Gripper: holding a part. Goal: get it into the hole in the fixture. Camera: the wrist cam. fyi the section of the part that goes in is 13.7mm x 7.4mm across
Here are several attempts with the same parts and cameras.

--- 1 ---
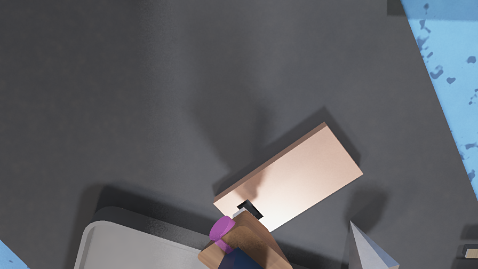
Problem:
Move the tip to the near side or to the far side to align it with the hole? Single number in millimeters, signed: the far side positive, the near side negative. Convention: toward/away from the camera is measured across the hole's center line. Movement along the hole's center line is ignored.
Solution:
+1.9

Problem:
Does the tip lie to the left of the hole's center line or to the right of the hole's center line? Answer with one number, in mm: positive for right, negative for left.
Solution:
-1.5

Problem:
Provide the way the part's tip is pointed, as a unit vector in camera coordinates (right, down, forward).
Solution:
[0.05, -0.45, 0.89]

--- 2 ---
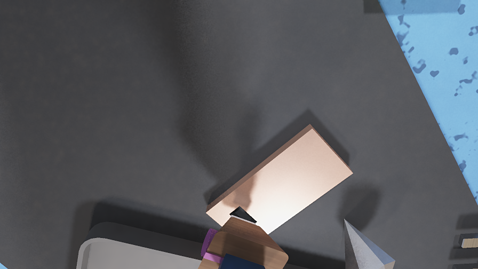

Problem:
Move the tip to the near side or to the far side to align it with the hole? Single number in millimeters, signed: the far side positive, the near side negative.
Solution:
+1.3

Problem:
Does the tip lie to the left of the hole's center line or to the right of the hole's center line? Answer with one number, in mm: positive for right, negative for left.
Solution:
-1.3

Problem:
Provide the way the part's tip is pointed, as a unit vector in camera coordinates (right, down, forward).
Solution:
[0.00, -0.39, 0.92]

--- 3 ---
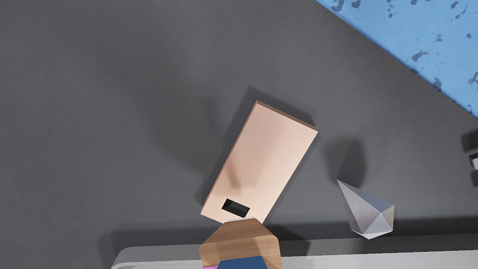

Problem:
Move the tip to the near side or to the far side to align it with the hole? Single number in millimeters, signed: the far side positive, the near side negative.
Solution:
-0.2

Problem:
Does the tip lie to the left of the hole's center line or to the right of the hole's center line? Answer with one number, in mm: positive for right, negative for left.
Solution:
+4.0

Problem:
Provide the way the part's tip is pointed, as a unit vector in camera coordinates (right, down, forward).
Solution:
[0.01, -0.38, 0.92]

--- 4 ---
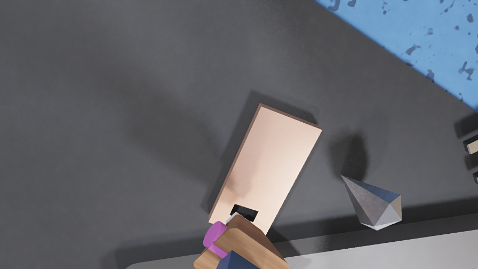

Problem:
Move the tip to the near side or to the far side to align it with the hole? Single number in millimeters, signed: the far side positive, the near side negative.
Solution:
+1.9

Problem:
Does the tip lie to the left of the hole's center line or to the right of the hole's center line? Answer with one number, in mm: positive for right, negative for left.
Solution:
-2.1

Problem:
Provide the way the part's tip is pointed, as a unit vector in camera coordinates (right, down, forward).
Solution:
[0.00, -0.41, 0.91]

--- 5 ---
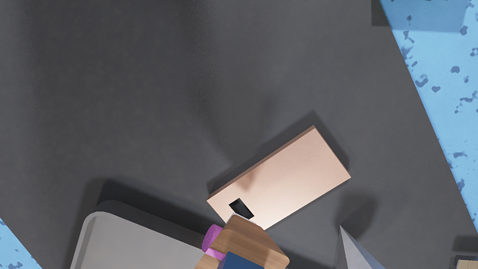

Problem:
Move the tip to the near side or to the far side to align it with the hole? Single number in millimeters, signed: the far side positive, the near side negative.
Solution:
+1.8

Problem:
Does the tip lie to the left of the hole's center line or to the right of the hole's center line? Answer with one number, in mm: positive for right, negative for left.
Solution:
+0.8

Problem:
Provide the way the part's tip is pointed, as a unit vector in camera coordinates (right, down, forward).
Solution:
[0.00, -0.41, 0.91]
